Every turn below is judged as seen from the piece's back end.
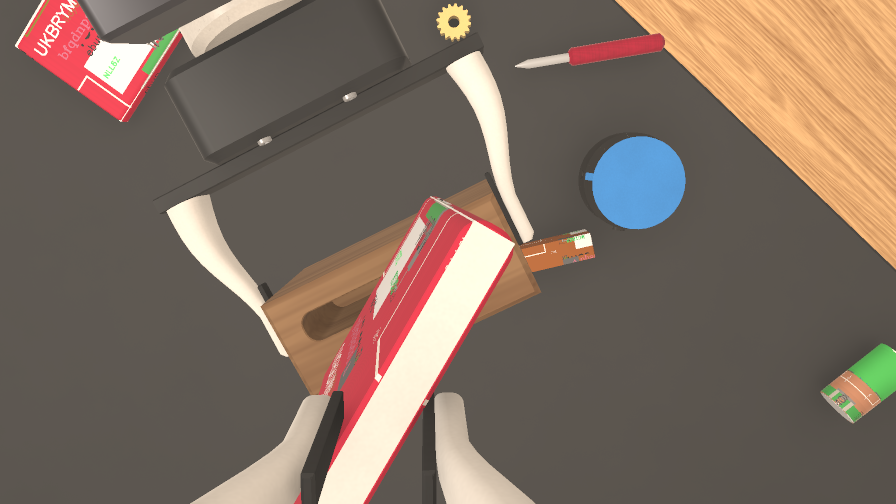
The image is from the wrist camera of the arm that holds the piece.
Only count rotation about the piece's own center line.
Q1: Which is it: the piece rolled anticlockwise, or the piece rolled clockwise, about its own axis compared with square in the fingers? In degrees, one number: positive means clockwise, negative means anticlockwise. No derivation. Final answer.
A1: 30
